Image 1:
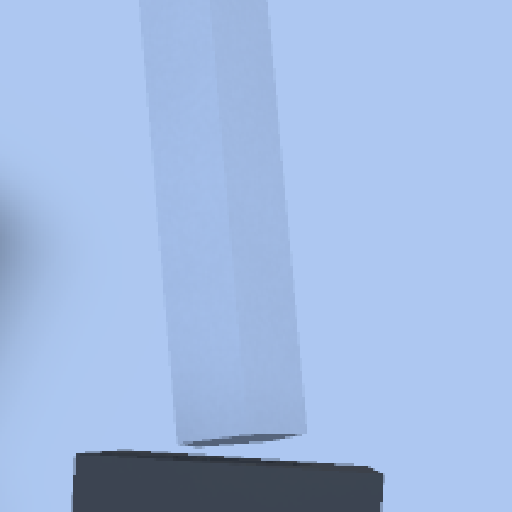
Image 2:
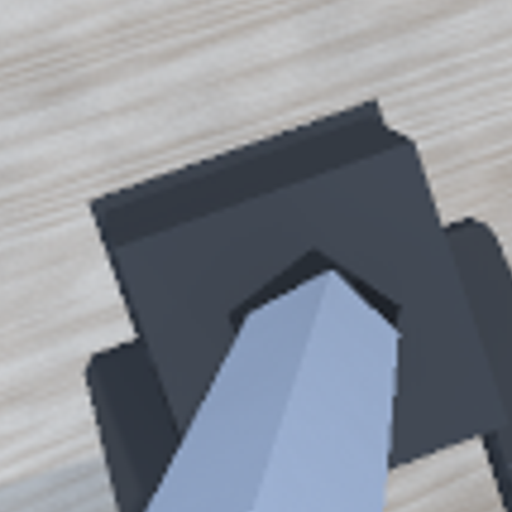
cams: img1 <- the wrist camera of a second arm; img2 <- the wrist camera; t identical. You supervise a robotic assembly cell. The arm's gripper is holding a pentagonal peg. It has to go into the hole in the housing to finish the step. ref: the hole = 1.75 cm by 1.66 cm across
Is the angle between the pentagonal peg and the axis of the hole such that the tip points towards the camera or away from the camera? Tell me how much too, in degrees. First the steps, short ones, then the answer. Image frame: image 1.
If it were straight, the pentagonal peg would be seen about 90° from end-on
It's seen about 94° from end-on
Its rear end leans 94 - 90 = 4° away from the camera, so its tip points towards the camera
Final answer: 4 deg towards
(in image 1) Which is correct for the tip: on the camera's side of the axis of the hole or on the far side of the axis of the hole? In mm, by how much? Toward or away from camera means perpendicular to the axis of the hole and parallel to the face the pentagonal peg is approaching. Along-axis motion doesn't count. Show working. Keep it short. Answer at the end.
Image 1: tip at (240, 440), hole at (238, 460)
Image 2: tip at (321, 347), hole at (315, 338)
Let g be the gap along the axis, d the offset away from image 1's camera, and s the offset to the right in image 1
s ≈ 0.1 mm
In image 1 it looks 2.4 mm out along the axis: 1.0 g + 0.03 d = 2.4
In image 2 it looks 1.0 mm out along the axis: 0.21 g - 0.96 d + 0.19 s = 1.0
Solving: g = 2.4 mm, d = -0.5 mm
Final answer: 0.5 mm to the camera's side
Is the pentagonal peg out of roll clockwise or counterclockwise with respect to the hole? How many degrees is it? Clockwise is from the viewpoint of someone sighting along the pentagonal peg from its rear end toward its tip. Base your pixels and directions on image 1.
8 deg clockwise
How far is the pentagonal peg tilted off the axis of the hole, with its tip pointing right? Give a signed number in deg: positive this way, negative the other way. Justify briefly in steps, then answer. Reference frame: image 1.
Tip at (240, 440)
30 mm back along its center line: (217, 185)
If it were straight, that would be at (257, 179)
The difference has a component of 39.7 px left
At about 8.64 px/mm, that's 39.7 / 8.64 = 4.6 mm
Its rear end leans asin(4.6 / 30) = 9° that way, so its tip points right
Final answer: 9
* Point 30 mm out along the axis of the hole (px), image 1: (255, 201)
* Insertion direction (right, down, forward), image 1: [-0.07, 1.00, 0.00]
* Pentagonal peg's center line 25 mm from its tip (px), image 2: (307, 396)
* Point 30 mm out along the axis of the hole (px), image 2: (356, 399)
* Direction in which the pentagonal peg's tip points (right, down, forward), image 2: [-0.01, -0.09, 1.00]
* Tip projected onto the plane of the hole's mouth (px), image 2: (318, 343)
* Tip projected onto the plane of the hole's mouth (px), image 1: (239, 460)
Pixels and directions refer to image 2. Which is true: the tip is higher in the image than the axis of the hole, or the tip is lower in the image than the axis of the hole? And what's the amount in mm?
0.5 mm lower
